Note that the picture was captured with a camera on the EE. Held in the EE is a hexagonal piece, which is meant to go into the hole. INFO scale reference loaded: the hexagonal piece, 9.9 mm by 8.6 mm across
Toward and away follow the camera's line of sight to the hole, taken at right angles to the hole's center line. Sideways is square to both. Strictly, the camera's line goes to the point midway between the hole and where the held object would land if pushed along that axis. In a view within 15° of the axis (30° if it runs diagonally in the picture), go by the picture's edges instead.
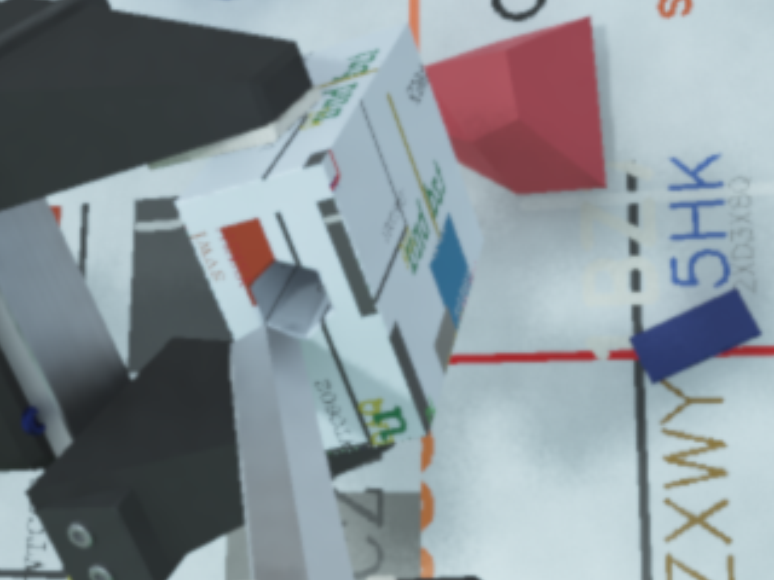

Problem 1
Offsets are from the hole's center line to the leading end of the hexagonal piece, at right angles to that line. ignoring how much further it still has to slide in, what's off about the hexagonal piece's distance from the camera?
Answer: it's too far
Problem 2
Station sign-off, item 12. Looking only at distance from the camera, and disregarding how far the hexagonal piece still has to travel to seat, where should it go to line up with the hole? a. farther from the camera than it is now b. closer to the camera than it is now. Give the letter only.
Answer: b
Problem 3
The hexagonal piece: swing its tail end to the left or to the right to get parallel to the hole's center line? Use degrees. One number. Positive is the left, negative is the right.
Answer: 14
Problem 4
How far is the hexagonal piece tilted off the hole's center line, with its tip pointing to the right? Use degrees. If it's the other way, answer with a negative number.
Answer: -14
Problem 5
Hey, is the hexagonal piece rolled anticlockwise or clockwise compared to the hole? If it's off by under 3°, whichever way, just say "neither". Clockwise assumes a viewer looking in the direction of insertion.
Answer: Clockwise
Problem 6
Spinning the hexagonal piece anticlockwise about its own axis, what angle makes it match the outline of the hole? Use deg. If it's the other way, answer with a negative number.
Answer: 21
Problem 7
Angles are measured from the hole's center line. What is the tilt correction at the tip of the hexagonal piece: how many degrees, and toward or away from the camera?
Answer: 14° toward the camera
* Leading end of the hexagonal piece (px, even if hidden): [265, 358]
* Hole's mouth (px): [290, 299]
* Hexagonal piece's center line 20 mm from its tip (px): [277, 433]
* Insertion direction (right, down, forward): [0.27, -0.44, 0.85]
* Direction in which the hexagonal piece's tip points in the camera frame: [-0.06, -0.35, 0.93]
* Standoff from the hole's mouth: 4 mm
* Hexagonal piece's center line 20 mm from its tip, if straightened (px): [217, 448]
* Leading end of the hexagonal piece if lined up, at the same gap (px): [281, 314]
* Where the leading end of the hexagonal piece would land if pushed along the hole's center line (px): [273, 342]
